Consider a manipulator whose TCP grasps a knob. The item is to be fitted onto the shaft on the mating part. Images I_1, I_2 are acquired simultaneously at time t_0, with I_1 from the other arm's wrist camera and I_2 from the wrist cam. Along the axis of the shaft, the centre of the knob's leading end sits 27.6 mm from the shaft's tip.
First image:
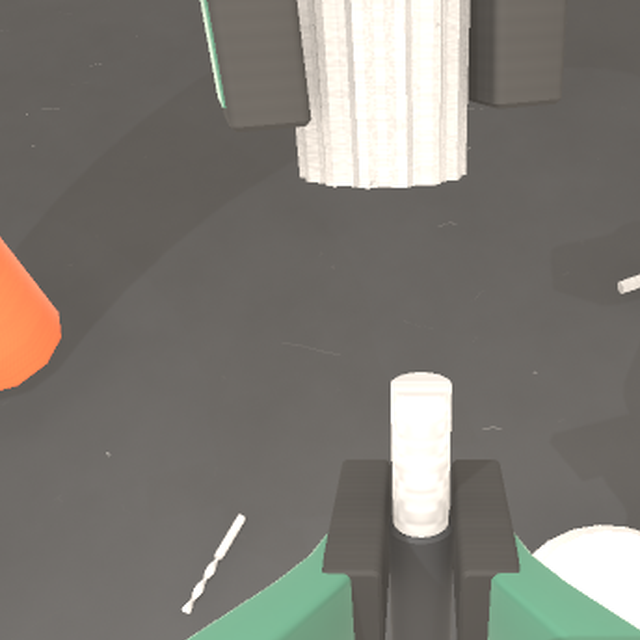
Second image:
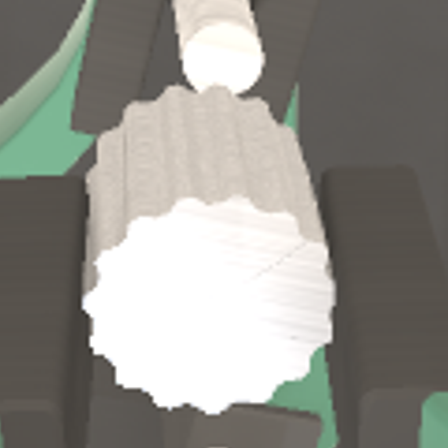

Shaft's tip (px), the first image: (421, 384)
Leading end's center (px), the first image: (383, 173)
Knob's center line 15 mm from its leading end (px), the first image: (378, 24)
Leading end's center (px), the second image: (197, 183)
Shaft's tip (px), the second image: (222, 60)
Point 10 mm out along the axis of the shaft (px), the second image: (231, 99)
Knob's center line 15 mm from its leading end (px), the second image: (208, 273)
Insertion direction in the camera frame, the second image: [-0.08, -0.44, 0.89]
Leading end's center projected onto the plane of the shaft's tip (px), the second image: (179, 61)
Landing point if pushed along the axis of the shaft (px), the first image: (388, 388)

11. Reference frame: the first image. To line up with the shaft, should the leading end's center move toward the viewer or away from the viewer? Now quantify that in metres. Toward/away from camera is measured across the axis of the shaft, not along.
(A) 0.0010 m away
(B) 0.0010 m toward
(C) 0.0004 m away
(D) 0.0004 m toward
A

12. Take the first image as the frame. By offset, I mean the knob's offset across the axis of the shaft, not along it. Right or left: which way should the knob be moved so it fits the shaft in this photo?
right

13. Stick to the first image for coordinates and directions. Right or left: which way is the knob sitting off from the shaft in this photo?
left

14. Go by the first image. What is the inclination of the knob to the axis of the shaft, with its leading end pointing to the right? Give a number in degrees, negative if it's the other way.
0
